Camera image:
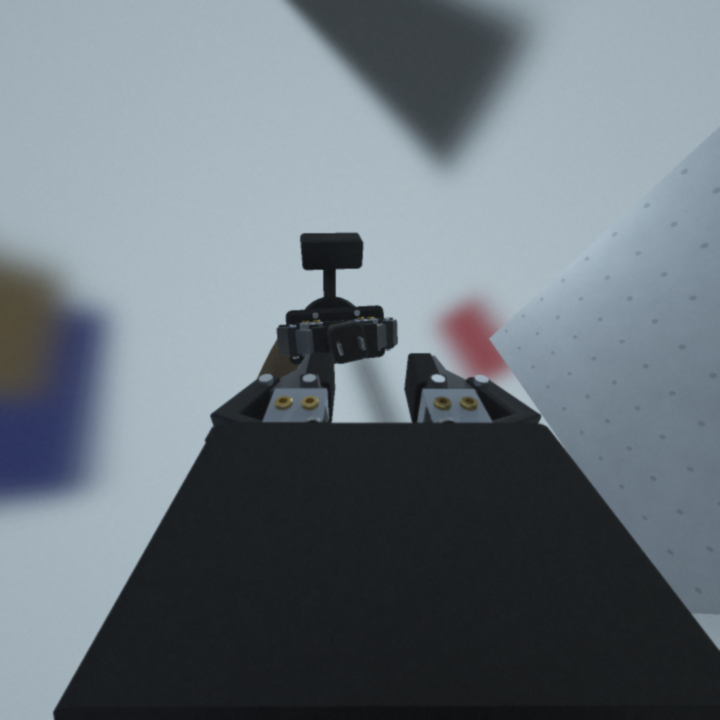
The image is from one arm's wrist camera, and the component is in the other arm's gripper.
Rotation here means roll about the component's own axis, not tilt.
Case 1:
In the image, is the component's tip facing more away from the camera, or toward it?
toward

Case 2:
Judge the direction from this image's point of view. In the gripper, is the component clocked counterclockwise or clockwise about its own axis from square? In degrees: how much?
counterclockwise, 8°

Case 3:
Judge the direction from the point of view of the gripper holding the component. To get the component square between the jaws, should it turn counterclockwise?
yes

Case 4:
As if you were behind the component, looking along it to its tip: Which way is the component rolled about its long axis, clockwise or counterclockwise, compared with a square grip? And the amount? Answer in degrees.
clockwise, 8°
